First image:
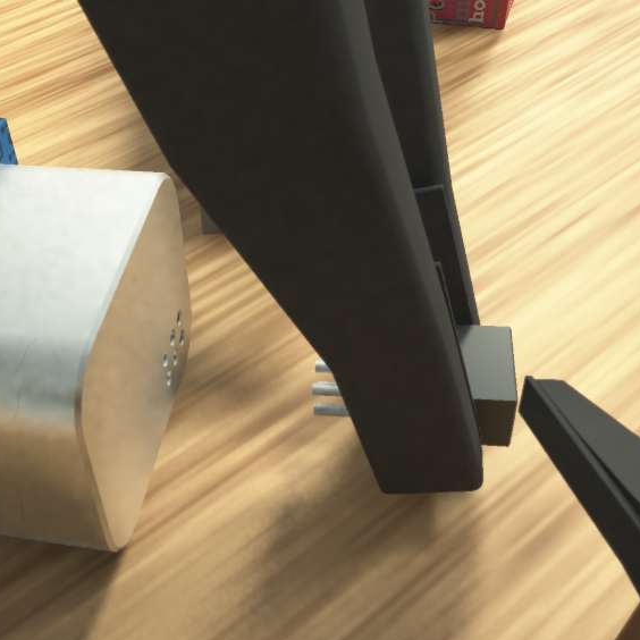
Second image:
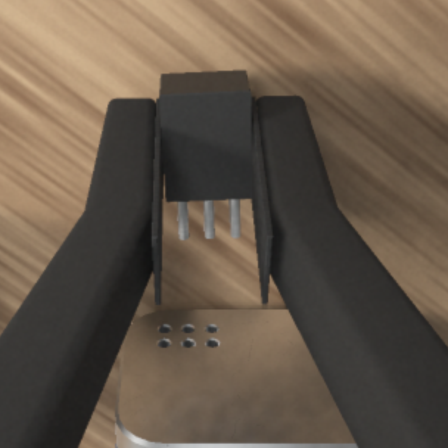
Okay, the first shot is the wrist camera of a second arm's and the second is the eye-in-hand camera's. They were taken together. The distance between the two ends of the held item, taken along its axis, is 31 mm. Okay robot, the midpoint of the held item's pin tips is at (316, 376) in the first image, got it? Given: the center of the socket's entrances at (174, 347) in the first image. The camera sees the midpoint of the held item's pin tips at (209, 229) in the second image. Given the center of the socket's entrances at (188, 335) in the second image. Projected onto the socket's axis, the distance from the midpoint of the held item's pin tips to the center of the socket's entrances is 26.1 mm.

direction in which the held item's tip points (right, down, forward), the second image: [0.06, 0.90, 0.44]
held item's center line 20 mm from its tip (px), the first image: (437, 382)

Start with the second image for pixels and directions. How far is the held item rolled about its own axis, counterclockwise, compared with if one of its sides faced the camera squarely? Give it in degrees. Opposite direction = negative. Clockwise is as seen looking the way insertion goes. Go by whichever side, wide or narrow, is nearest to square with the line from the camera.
1
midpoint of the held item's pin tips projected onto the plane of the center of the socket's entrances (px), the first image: (167, 362)
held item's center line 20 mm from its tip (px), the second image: (206, 138)
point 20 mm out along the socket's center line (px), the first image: (284, 357)
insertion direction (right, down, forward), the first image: [-0.97, -0.09, 0.21]

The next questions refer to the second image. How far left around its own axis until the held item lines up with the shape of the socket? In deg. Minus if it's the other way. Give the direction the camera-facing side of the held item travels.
0

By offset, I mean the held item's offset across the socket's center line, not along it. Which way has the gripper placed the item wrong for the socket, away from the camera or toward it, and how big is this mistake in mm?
Toward the camera, 0.8 mm.
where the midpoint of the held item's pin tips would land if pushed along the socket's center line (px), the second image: (209, 338)

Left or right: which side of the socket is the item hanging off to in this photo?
right

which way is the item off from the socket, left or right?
right

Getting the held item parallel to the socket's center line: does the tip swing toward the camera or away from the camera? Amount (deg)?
toward, 2°

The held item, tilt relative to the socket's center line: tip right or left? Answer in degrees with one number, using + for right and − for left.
2

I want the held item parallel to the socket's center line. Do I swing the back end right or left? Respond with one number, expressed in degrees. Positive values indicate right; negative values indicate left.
2
